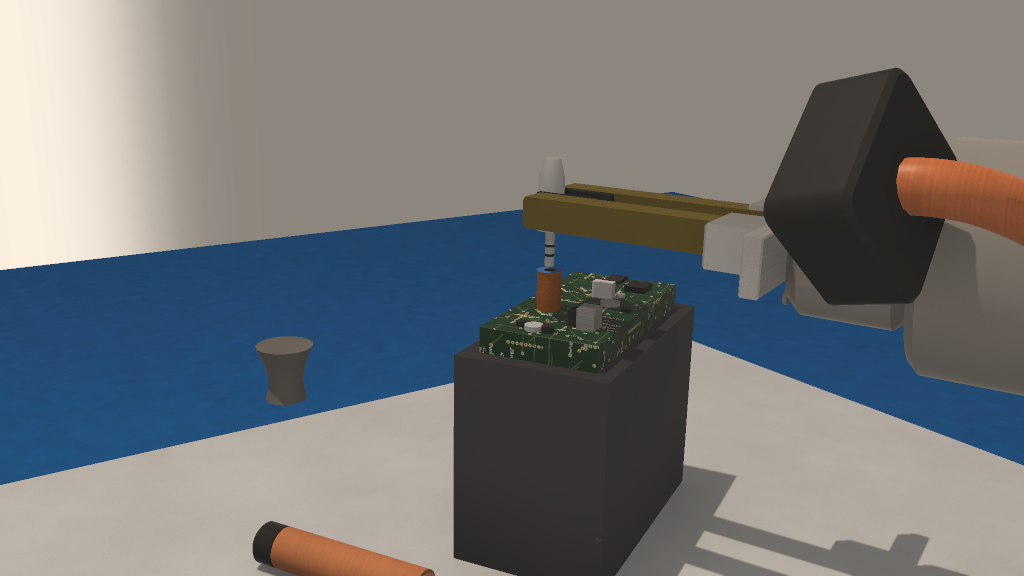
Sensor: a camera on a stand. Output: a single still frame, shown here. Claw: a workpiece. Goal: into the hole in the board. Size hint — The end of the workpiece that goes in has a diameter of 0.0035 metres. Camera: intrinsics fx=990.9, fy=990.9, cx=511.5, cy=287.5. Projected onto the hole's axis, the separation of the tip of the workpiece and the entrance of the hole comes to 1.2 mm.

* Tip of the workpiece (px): (549, 266)
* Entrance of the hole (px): (549, 270)
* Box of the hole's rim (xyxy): [543, 268, 555, 271]
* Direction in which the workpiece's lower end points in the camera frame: [-0.02, 0.97, 0.26]
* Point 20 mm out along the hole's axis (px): (551, 217)
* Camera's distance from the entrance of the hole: 36.9 cm
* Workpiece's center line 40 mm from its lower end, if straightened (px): (552, 159)
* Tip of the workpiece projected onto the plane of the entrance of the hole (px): (549, 270)
